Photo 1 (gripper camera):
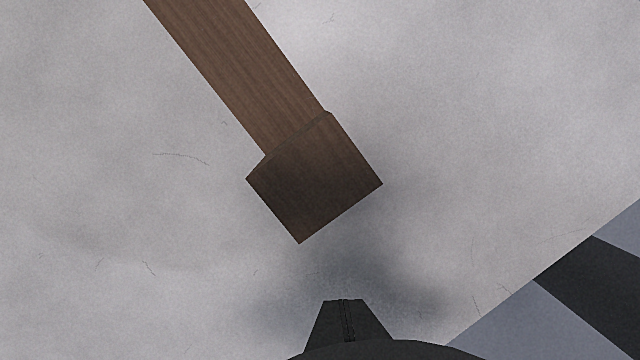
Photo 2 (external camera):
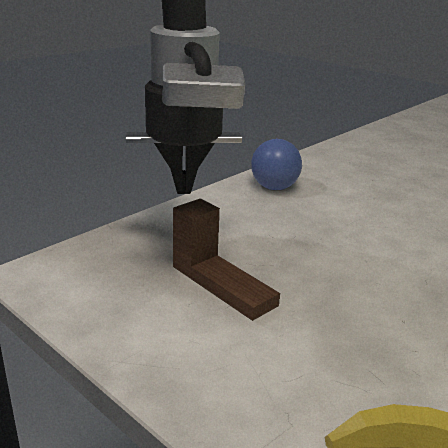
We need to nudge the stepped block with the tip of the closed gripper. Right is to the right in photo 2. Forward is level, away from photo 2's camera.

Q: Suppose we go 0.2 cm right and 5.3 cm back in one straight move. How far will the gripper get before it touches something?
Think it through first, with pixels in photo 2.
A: Path of the gripper's tip: (183, 192) to (182, 213)
Height above the table: 6.4 cm to 6.4 cm
After 3.4 cm, a finger hits the stepped block at (191, 201).
Answer: About 3.4 cm
